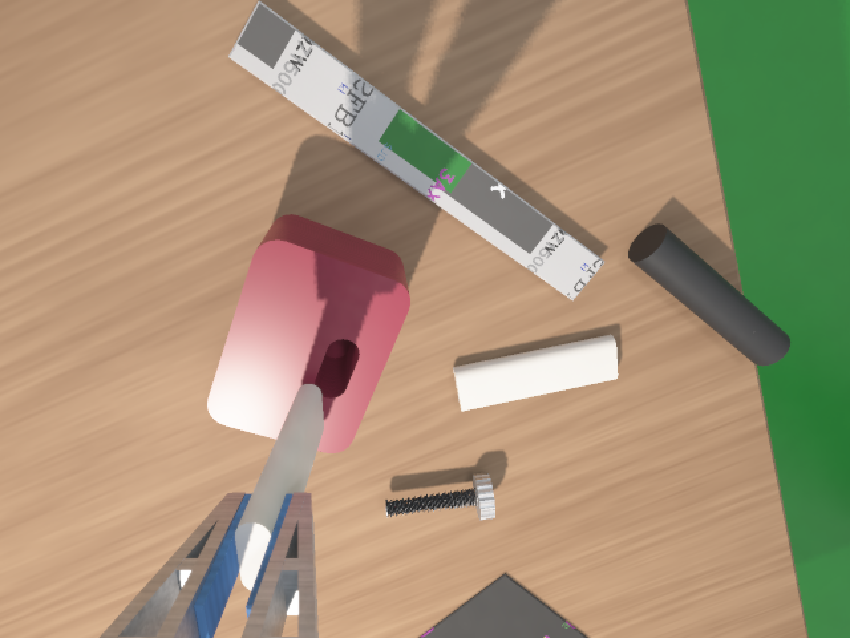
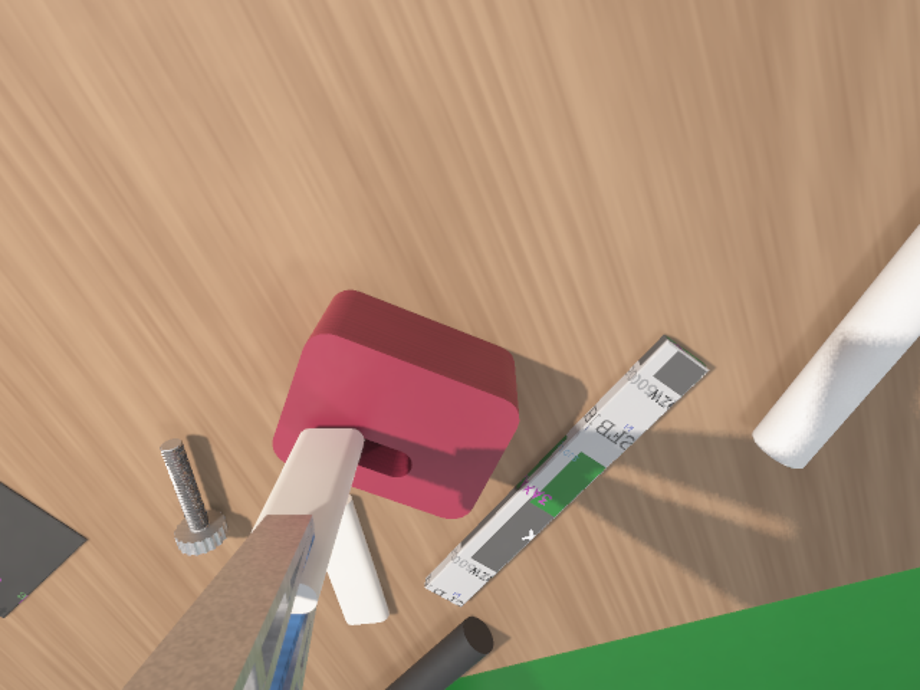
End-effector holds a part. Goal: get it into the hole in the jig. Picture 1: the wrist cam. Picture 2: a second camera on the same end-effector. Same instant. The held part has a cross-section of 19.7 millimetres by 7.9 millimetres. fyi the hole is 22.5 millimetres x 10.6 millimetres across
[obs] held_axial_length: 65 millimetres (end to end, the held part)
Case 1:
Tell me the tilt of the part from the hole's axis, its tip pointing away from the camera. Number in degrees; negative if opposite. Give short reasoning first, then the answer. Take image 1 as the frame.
Tip at (311, 410)
50 mm back along its center line: (272, 514)
If it were straight, that would be at (293, 519)
The difference has a component of 3.5 px towards the camera
At about 3.2 px/mm, that's 3.5 / 3.2 = 1.1 mm
Its rear end leans asin(1.1 / 50) = 1° that way, so its tip points away from the camera
So: 1

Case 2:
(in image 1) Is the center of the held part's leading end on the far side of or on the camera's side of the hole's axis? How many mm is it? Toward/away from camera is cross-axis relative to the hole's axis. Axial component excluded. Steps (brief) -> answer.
Image 1: tip at (311, 410), hole at (336, 369)
Image 2: tip at (331, 440), hole at (377, 457)
Let g be the gap along the axis, d the offset away from image 1's camera, and s the offset to the right in image 1
s ≈ -6.6 mm
In image 1 it looks 14.1 mm out along the axis: 0.47 g + 0.88 d + 0.03 s = 14.1
In image 2 it looks -1.9 mm out along the axis: 0.62 g + 0.07 d + 0.78 s = -1.9
Solving: g = 3.6 mm, d = 14.3 mm
So: 14.3 mm to the far side

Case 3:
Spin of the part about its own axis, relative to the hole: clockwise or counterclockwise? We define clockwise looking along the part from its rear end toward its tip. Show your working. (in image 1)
Across its tip, its midline runs from (299, 410) to (323, 410)
Matched to the hole, that would run from (299, 406) to (322, 414)
So it's rolled about 23° counterclockwise
So: Counterclockwise

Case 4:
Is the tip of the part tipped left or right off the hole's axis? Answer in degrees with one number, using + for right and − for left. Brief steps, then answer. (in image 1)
Tip at (311, 410)
50 mm back along its center line: (272, 514)
If it were straight, that would be at (293, 519)
The difference has a component of 21.5 px left
At about 4.15 px/mm, that's 21.5 / 4.15 = 5.2 mm
Its rear end leans asin(5.2 / 50) = 6° that way, so its tip points right
So: 6

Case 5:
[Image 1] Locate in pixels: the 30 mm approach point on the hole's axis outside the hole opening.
(332, 420)

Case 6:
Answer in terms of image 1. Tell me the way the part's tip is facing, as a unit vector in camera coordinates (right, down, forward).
[0.00, -0.35, 0.93]

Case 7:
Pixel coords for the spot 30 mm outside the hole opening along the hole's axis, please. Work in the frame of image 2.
(359, 525)

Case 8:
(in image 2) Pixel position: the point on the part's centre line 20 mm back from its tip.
(317, 476)

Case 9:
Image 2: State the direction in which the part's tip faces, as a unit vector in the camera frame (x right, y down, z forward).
[0.00, -0.35, 0.93]

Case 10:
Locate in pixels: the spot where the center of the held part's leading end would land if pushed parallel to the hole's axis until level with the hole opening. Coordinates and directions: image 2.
(334, 433)

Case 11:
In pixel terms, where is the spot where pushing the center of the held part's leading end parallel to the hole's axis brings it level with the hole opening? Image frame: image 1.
(311, 404)
